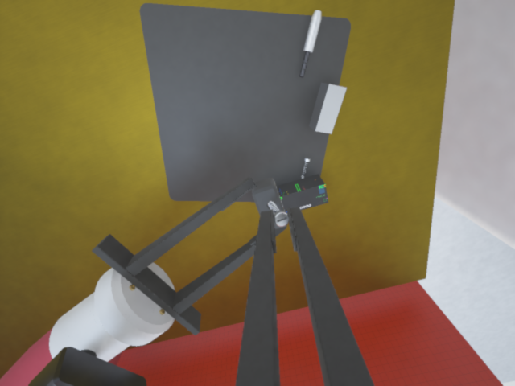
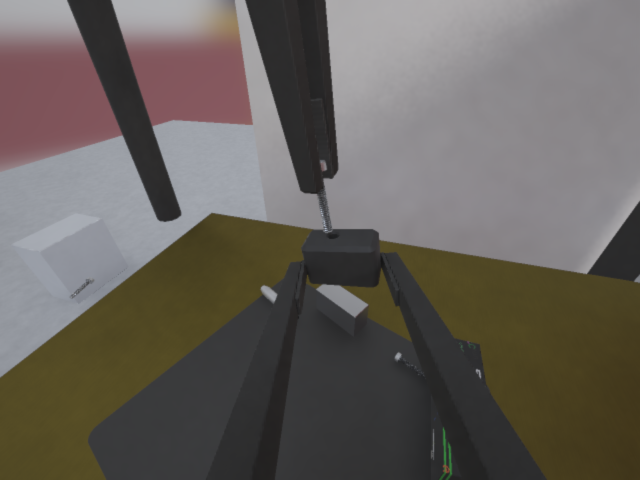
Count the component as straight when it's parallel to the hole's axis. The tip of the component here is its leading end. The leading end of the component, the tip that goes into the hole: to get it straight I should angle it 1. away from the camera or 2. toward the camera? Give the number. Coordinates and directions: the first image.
2
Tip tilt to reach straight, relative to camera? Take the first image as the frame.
5° toward the camera.
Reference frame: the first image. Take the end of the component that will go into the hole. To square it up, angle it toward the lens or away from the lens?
Toward the lens
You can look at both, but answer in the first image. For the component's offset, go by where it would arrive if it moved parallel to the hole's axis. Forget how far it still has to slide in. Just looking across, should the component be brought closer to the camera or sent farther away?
farther away
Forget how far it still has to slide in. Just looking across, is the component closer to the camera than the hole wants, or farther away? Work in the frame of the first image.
closer
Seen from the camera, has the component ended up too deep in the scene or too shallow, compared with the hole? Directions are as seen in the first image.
Too shallow
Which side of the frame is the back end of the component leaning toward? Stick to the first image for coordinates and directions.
Right
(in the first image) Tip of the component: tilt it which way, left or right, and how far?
8° to the right
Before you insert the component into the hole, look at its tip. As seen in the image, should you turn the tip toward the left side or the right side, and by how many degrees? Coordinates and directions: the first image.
The right side, 8 degrees
